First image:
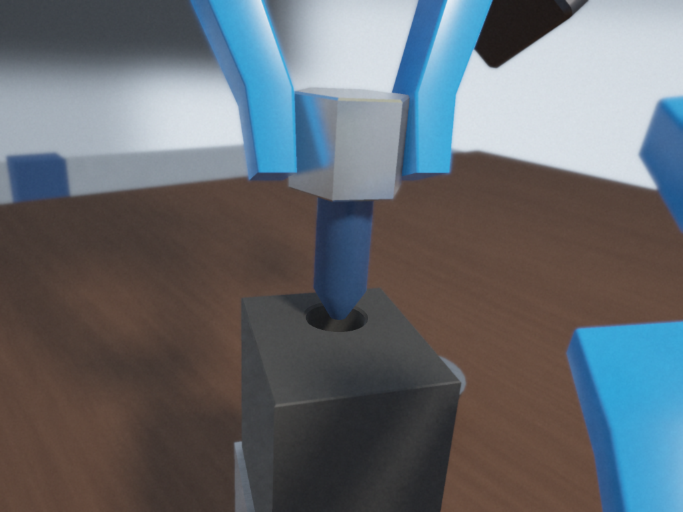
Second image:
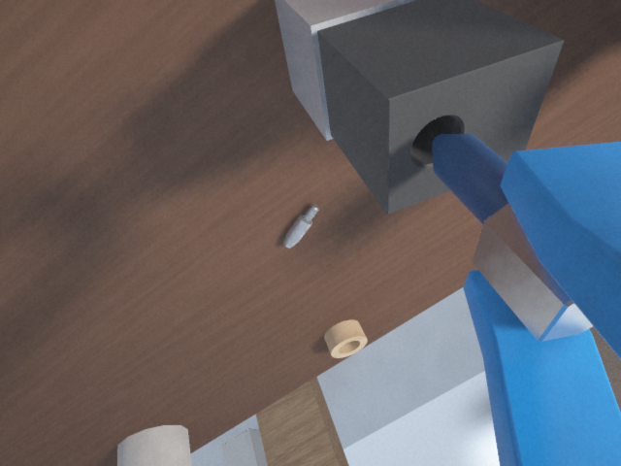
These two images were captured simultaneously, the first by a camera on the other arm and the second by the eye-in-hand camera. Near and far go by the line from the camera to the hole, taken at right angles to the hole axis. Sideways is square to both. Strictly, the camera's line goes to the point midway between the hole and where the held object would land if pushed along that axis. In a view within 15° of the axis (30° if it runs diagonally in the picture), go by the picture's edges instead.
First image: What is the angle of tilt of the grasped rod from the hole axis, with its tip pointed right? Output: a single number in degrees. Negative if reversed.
0

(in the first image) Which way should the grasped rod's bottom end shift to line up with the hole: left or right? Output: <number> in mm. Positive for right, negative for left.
-0.5

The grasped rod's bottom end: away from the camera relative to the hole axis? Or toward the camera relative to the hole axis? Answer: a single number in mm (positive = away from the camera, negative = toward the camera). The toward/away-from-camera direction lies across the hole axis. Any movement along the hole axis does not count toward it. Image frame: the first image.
-0.2
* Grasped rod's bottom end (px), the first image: (338, 316)
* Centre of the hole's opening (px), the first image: (335, 316)
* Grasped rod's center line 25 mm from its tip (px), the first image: (344, 218)
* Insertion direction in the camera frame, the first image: [-0.06, 0.93, 0.36]
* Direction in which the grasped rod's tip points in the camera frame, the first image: [-0.06, 0.93, 0.36]
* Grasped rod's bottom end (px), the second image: (439, 140)
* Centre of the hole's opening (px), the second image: (437, 142)
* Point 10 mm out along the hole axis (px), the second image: (459, 163)
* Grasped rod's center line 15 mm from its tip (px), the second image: (474, 173)
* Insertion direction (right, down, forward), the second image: [-0.33, -0.68, 0.65]
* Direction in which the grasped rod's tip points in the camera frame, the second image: [-0.33, -0.68, 0.65]
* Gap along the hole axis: 0.2 mm
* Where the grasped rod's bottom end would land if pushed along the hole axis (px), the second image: (438, 140)
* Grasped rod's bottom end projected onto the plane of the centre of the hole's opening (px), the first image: (338, 316)

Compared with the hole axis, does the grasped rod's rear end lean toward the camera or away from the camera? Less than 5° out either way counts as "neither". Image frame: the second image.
neither
